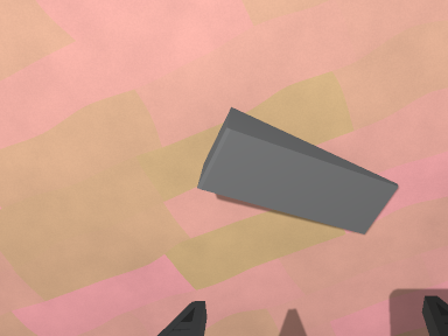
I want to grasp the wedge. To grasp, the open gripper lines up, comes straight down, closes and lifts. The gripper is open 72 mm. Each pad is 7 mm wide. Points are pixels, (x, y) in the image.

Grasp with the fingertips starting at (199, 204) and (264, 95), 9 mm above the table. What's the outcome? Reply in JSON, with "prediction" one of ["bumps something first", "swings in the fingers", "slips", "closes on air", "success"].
{"prediction": "success"}
